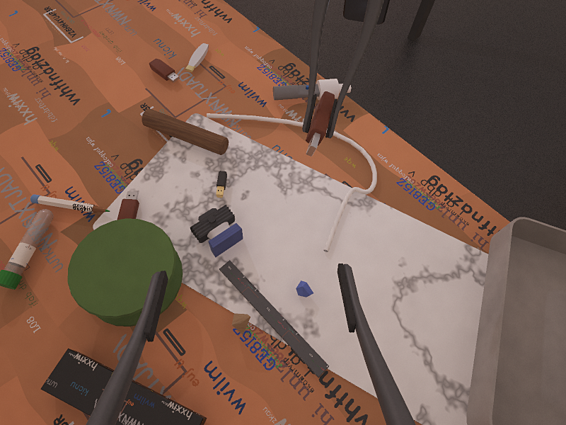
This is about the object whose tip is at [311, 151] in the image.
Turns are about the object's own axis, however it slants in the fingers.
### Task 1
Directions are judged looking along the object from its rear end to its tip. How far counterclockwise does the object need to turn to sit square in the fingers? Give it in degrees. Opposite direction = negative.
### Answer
-13
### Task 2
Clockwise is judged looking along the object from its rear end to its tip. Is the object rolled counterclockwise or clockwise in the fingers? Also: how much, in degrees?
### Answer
13° counterclockwise
